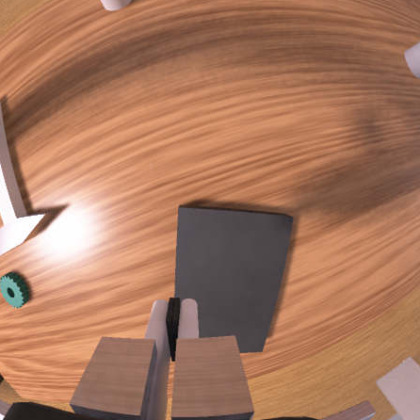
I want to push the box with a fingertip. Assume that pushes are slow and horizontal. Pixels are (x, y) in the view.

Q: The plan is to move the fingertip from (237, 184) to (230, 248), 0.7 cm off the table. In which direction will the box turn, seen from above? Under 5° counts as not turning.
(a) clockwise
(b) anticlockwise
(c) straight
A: c
